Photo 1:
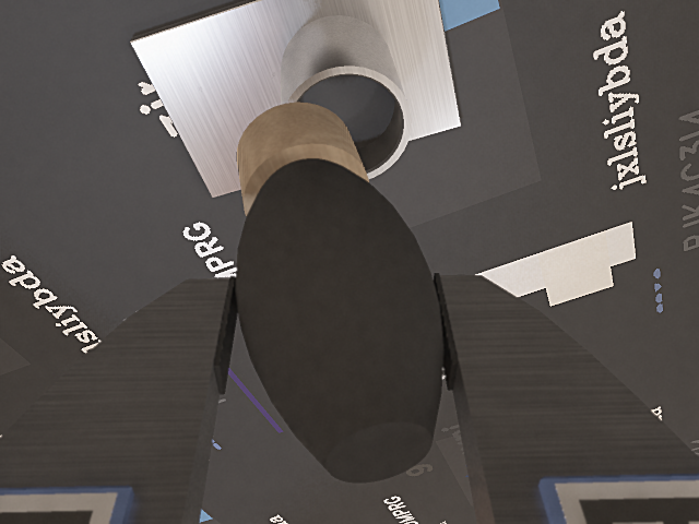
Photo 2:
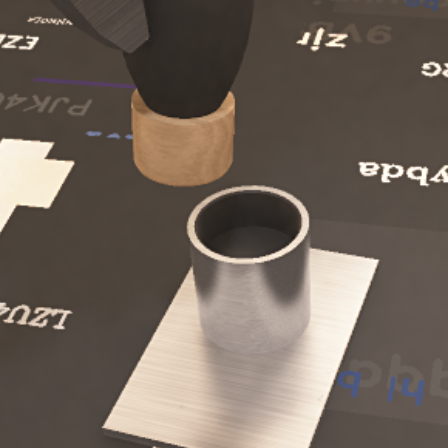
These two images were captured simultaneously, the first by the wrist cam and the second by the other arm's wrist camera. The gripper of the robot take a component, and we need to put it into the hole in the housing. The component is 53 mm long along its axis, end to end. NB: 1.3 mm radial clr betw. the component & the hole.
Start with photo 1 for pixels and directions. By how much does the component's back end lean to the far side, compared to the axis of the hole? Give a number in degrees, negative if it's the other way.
3

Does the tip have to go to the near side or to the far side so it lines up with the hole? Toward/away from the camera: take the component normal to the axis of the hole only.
Far side

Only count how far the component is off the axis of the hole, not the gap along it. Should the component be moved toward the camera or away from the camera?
away from the camera
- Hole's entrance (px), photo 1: (346,129)
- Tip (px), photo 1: (294,152)
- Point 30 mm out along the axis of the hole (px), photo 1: (363,226)
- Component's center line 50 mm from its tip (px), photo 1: (371,426)
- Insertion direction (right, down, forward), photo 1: [-0.09, -0.65, 0.76]
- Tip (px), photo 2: (183,161)
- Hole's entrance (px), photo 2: (248,223)
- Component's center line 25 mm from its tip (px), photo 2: (183,29)
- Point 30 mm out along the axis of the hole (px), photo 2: (237,91)
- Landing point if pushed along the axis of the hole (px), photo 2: (193,239)
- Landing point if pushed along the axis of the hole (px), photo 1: (292,98)
